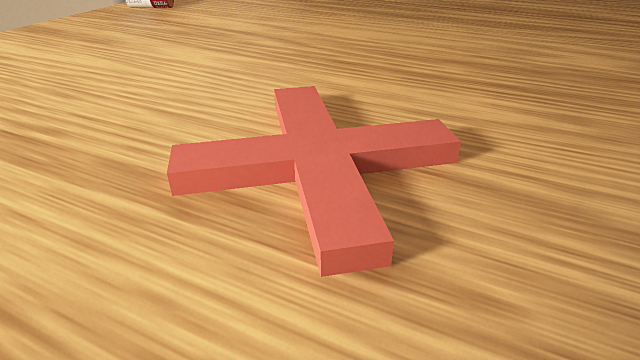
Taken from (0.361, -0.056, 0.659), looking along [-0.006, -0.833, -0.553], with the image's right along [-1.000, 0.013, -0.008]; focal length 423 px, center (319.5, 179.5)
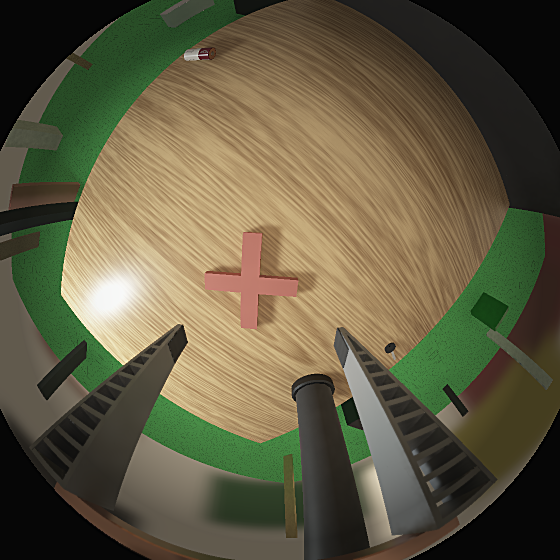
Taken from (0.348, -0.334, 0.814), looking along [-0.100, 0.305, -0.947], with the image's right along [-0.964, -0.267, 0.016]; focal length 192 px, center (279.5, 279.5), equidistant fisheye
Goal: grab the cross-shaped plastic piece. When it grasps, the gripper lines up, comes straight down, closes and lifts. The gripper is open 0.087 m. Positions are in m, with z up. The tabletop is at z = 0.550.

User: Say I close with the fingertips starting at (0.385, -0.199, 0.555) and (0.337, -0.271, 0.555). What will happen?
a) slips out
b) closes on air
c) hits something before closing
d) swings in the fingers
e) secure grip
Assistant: e
